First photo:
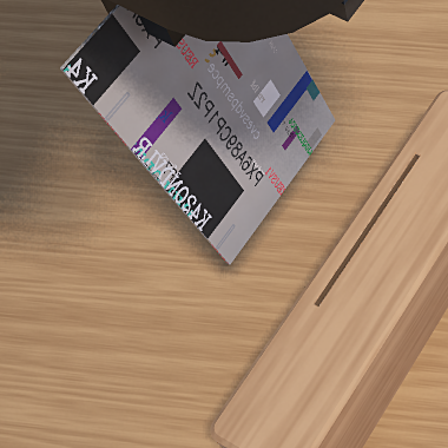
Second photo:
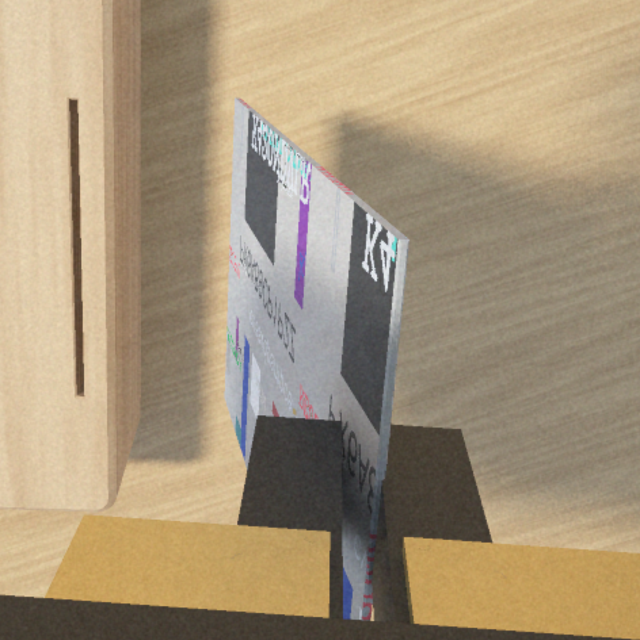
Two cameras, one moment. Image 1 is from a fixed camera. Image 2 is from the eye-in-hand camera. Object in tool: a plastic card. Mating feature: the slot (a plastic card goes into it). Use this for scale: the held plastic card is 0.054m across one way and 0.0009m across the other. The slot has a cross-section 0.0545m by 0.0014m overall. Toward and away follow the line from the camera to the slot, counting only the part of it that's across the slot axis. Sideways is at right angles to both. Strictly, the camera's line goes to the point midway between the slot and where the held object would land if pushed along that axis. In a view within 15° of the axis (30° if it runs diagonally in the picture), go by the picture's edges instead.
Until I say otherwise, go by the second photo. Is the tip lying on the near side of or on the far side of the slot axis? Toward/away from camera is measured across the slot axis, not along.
Near side

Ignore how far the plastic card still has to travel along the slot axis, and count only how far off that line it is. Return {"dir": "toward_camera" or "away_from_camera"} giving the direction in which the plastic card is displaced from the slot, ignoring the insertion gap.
{"dir": "toward_camera"}

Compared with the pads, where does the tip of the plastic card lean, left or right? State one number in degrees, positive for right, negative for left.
-14
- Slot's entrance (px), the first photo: [368, 226]
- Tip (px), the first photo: [283, 189]
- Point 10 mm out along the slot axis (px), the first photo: [363, 210]
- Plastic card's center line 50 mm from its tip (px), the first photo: [209, 81]
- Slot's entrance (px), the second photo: [76, 256]
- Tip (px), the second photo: [231, 255]
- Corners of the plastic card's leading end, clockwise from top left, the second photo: [234, 106], [239, 106], [229, 390], [224, 390]
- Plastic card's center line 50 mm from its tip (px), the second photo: [289, 373]
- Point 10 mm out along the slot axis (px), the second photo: [64, 273]
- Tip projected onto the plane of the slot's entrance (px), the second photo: [232, 250]
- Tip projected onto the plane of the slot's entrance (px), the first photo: [286, 195]

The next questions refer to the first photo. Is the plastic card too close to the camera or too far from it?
Too far

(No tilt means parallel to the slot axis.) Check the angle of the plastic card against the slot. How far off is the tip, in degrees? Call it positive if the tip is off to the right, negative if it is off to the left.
+6°

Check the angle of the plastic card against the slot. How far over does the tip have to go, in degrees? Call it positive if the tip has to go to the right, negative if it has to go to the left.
-6°
